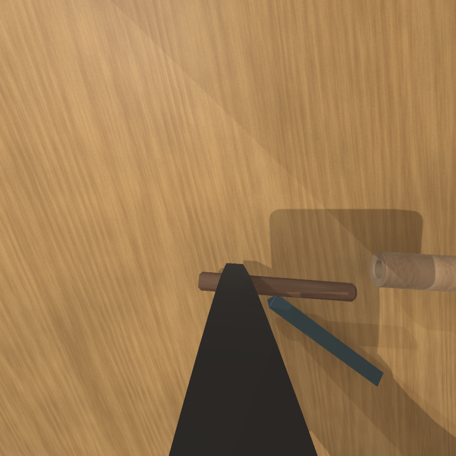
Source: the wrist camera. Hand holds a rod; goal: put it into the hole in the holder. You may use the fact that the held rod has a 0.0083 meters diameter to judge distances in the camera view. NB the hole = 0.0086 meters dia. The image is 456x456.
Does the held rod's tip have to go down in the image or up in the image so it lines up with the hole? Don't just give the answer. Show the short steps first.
Tip at [354, 292], hole at [377, 269]
Gap along the axis ≈ 12.6 mm
Pushed straight in, it lands at [381, 294]
Its miss has a component of 24.7 px down in the image
Scale that way ≈ 2.2 px/mm
Offset = 24.7 / 2.2 = 11.2 mm
=> up
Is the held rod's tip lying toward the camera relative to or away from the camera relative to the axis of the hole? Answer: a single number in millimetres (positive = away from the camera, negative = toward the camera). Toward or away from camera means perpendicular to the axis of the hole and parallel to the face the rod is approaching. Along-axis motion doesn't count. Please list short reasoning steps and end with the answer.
Tip at [354, 292], hole at [377, 269]
Gap along the axis ≈ 12.6 mm
Pushed straight in, it lands at [381, 294]
Its miss has a component of 4.2 px toward the camera
Scale that way ≈ 1.06 px/mm
Offset = 4.2 / 1.06 = 4.0 mm
=> -4.0
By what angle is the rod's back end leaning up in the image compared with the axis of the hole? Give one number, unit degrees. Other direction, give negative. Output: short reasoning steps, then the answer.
Tip at [354, 292]
50 mm back along its center line: [243, 284]
If it were straight, that would be at [243, 285]
The difference has a component of 1.4 px up in the image
At about 2.26 px/mm, that's 1.4 / 2.26 = 0.6 mm
Its back end leans asin(0.6 / 50) = 1° that way, so its tip points down in the image
=> 1
